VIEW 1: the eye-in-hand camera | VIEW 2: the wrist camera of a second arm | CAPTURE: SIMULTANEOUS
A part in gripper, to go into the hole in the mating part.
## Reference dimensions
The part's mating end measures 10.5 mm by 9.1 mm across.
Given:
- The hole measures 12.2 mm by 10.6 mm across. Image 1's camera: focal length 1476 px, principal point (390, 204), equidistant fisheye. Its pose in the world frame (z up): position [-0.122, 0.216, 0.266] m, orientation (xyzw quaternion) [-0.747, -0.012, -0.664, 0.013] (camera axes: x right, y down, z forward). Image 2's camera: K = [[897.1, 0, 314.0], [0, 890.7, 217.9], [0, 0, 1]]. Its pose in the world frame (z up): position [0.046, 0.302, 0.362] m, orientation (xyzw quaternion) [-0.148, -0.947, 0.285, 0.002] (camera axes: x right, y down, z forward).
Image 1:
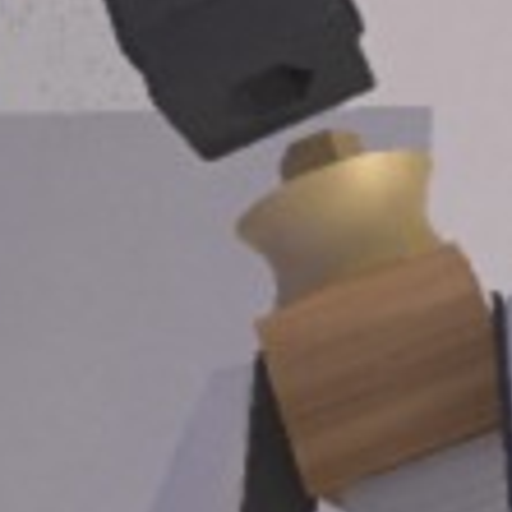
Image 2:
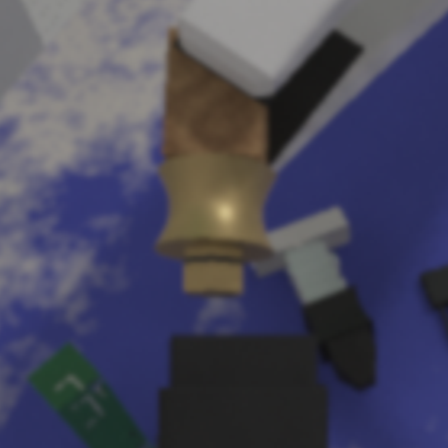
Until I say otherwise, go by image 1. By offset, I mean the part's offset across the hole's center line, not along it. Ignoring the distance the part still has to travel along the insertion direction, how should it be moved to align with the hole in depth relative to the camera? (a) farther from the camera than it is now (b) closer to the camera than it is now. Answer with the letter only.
b
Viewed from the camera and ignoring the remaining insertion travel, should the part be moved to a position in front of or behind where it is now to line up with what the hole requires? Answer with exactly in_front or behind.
in_front
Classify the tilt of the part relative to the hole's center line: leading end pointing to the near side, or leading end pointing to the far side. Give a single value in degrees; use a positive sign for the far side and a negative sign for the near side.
0
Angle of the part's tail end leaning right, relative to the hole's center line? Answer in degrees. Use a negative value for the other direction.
-3
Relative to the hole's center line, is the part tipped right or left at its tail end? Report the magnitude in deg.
3 degrees left
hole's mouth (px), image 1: (269, 92)
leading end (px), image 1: (317, 149)
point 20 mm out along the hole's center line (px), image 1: (326, 239)
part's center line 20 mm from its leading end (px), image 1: (368, 298)
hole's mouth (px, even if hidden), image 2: (248, 336)
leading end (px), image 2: (213, 294)
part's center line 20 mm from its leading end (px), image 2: (217, 174)
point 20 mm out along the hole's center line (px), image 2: (250, 215)
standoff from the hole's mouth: 6.8 mm
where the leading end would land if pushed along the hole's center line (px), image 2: (212, 336)
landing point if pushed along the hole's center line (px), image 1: (298, 102)
